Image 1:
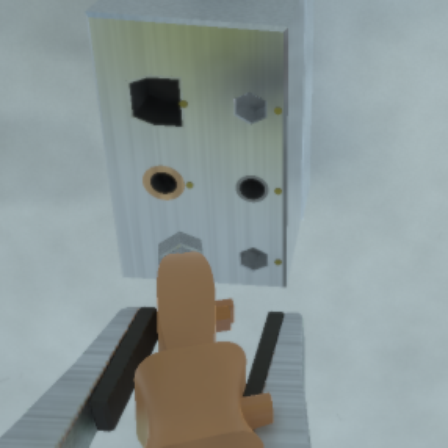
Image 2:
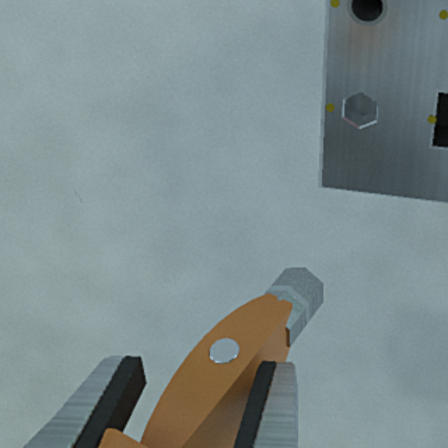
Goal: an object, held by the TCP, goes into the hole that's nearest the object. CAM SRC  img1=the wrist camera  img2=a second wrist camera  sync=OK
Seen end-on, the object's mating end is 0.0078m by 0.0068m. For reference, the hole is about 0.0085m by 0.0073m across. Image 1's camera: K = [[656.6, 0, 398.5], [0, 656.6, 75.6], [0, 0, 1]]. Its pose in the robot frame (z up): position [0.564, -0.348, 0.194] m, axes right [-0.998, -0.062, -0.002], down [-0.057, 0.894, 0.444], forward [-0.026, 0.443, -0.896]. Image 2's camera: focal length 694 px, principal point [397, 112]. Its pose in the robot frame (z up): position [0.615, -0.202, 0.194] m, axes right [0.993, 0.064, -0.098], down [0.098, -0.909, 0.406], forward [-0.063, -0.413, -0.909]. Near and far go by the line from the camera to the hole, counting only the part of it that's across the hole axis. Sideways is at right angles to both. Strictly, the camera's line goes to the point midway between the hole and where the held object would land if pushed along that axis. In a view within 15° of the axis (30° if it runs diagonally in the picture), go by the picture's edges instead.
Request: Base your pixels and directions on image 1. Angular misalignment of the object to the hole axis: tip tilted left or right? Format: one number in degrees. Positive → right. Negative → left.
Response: -14
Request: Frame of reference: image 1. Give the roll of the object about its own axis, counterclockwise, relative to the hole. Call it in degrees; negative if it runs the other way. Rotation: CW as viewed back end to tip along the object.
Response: -2
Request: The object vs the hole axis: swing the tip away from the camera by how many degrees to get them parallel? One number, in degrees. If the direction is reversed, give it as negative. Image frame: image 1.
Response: -17
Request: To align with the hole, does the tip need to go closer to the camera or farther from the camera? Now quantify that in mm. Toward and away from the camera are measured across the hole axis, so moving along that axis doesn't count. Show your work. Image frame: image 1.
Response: Image 1: tip at [179, 251], hole at [250, 108]
Image 2: tip at [305, 283], hole at [360, 110]
Let g be the gap along the axis, d the offset away from image 1's camera, and s the offset to the right in image 1
s ≈ -1.6 mm
In image 1 it looks 26.3 mm out along the axis: 0.52 g + 0.85 d + 0.01 s = 26.3
In image 2 it looks 28.0 mm out along the axis: 0.43 g - 0.9 d - 0.1 s = 28.0
Solving: g = 56.8 mm, d = -3.8 mm
Answer: 3.8 mm farther
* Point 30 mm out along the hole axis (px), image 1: [220, 179]
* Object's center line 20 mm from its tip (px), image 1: [186, 325]
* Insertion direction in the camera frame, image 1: [0.00, -0.44, 0.90]
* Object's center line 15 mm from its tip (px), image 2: [247, 357]
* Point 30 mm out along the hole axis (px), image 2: [336, 175]
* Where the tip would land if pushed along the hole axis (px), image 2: [359, 127]
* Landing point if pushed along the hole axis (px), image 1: [249, 93]
